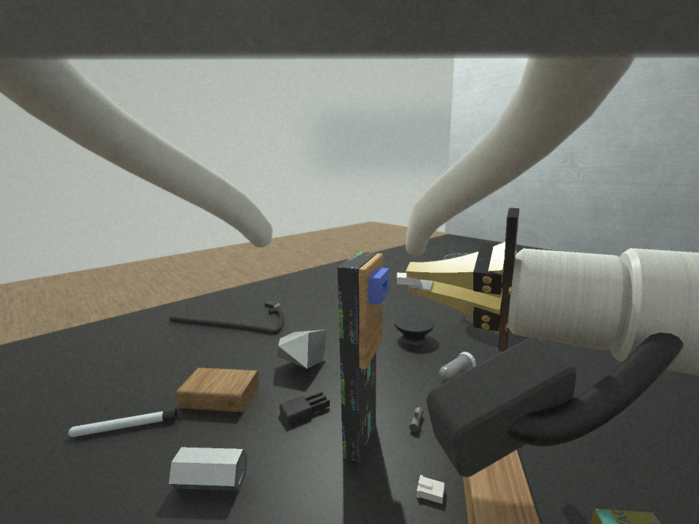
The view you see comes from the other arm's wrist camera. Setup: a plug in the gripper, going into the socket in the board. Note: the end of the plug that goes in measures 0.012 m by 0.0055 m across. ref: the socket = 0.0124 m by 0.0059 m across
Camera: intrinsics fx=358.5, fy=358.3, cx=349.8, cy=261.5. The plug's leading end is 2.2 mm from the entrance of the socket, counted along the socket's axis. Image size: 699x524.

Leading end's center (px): [396, 278]
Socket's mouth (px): [384, 286]
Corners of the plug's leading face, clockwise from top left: [397, 272], [397, 277], [396, 284], [396, 279]
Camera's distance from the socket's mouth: 25.2 cm
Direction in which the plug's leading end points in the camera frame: [-0.99, -0.03, 0.13]
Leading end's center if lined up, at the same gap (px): [387, 286]
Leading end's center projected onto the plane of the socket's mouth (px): [394, 278]
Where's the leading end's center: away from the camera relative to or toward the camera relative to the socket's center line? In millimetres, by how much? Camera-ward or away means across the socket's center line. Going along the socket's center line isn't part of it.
Unclear from this view: probably between 21 mm away and 33 mm away. I'd look again from closer, or from another side.
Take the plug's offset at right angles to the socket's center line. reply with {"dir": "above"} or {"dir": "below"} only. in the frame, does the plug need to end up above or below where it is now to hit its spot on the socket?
{"dir": "below"}
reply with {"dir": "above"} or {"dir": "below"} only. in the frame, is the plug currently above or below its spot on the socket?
{"dir": "above"}
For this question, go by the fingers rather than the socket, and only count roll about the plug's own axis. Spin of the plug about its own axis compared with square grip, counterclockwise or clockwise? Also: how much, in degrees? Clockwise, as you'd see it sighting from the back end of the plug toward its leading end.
Can't tell exactly from this view: somewhere between 33.0 degrees clockwise and 3.0 degrees clockwise. A closer look or another angle would help.
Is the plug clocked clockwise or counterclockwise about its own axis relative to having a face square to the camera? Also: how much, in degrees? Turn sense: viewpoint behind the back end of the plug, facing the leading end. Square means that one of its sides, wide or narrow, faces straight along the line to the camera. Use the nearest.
Hard to tell from this view: somewhere between 6.0 degrees clockwise and 24.0 degrees counterclockwise. I'd look again from closer, or from another side.
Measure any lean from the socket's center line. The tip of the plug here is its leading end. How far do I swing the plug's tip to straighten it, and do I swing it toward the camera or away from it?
12.2°, away from the camera
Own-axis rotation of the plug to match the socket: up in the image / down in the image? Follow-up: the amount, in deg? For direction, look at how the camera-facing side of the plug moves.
Can't tell exactly from this view: probably between 19.0 degrees up and 11.0 degrees down. A closer look or another angle would help.
